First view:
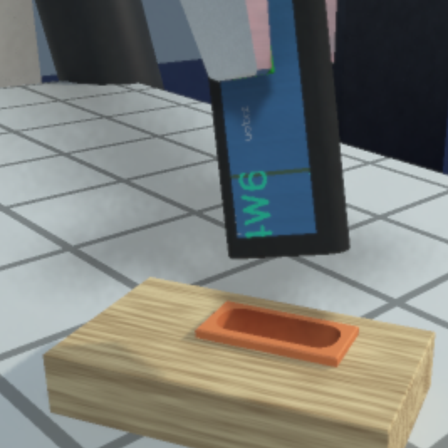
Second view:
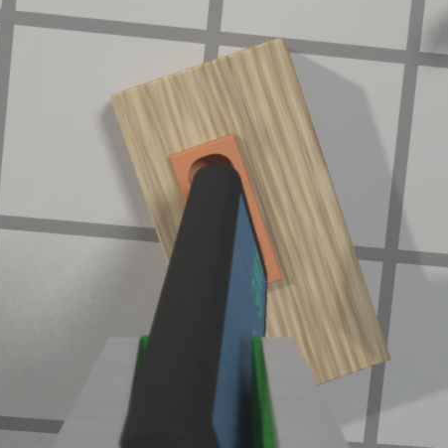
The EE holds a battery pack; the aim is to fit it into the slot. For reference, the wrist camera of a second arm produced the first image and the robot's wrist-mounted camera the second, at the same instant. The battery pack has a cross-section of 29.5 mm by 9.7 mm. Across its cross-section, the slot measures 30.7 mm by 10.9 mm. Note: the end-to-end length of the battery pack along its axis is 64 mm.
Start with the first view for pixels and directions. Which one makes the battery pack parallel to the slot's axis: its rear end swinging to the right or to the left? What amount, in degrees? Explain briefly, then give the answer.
Tip at (288, 254)
30 mm back along its center line: (274, 123)
If it were straight, that would be at (289, 126)
The difference has a component of 15.1 px to the left
At about 4.59 px/mm, that's 15.1 / 4.59 = 3.3 mm
Its rear end leans asin(3.3 / 30) = 6° that way, so its tip points to the right
Final answer: right, 6 degrees
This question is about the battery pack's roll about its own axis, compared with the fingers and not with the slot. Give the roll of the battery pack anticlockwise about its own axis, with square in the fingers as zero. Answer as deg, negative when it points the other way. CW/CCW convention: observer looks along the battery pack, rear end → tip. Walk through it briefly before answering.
Across its tip, its midline runs from (235, 257) to (345, 251)
Square in the fingers, that would run from (245, 254) to (336, 254)
So it's rolled about 15° anticlockwise
Final answer: 15
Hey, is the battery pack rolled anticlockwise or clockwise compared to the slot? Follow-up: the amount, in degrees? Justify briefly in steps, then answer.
Across its tip, its midline runs from (235, 257) to (345, 251)
Matched to the slot, that would run from (233, 257) to (347, 250)
So it's rolled about 4° clockwise
Final answer: clockwise, 4 degrees
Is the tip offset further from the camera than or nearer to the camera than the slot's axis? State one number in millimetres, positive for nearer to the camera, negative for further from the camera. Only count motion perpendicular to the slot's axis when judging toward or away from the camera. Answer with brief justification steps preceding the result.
The first view: tip at (288, 254), slot at (278, 327)
The second view: tip at (230, 228), slot at (226, 218)
Let g be the gap along the axis, d the offset away from the first view's camera, and s the offset to the right in the first view
s ≈ 2.4 mm
In the first view it looks 16.5 mm out along the axis: 0.87 g + 0.5 d = 16.5
In the second view it looks 0.1 mm across the axis (right is positive): -0.92 d - 0.38 s = 0.1
Solving: g = 19.6 mm, d = -1.1 mm
Final answer: 1.1
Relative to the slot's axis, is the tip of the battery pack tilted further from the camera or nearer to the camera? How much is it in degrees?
nearer, 18 degrees
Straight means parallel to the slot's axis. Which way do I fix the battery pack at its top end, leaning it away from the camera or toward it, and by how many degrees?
Toward the camera, 18°
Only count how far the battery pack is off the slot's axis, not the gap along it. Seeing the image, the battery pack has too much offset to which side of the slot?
The right
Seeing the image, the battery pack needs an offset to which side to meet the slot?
The left
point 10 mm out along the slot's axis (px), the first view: (278, 290)
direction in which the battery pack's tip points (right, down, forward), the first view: [0.10, 0.99, 0.08]
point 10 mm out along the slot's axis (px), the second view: (230, 229)
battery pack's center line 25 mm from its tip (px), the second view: (220, 307)
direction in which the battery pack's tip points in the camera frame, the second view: [0.11, -0.32, 0.94]
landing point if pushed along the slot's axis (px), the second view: (223, 207)
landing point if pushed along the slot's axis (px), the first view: (288, 329)
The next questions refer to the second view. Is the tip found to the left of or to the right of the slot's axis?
left
